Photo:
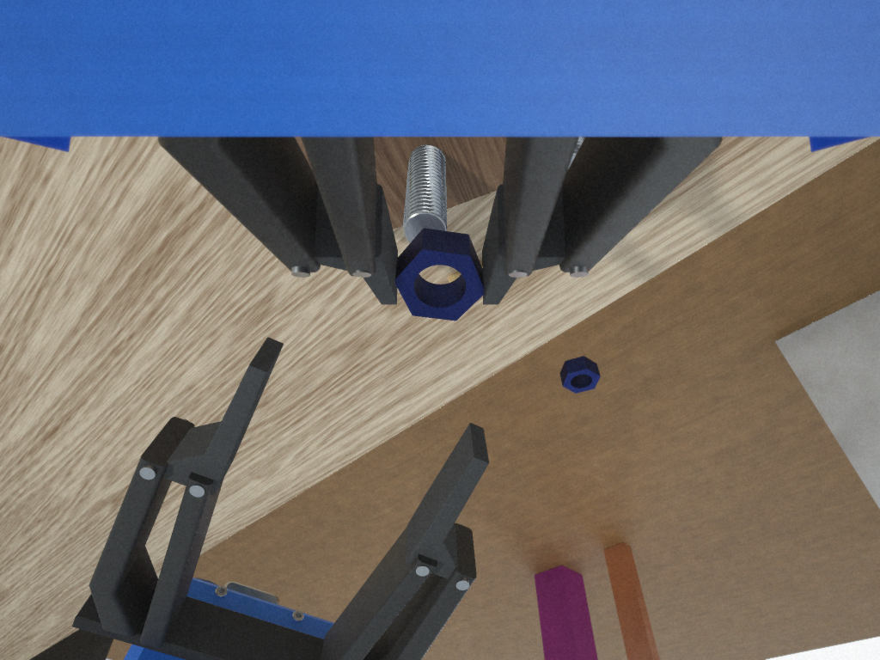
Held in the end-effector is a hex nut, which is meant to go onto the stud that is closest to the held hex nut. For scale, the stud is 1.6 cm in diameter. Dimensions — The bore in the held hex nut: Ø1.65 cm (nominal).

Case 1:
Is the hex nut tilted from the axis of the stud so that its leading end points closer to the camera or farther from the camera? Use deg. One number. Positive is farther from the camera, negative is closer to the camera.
+5.0
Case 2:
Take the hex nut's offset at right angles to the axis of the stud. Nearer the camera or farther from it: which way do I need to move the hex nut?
Nearer the camera.
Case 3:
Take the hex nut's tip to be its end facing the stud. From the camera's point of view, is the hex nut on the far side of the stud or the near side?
The far side
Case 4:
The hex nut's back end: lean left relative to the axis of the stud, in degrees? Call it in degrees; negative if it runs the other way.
+0.3
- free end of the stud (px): (424, 231)
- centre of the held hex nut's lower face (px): (440, 264)
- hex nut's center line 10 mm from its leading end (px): (440, 280)
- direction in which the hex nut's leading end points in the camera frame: [0.00, -0.63, 0.77]
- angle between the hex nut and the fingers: 50.2°
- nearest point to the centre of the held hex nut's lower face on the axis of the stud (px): (423, 258)
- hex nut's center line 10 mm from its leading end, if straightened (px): (440, 282)
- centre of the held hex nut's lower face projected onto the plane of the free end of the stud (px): (440, 237)
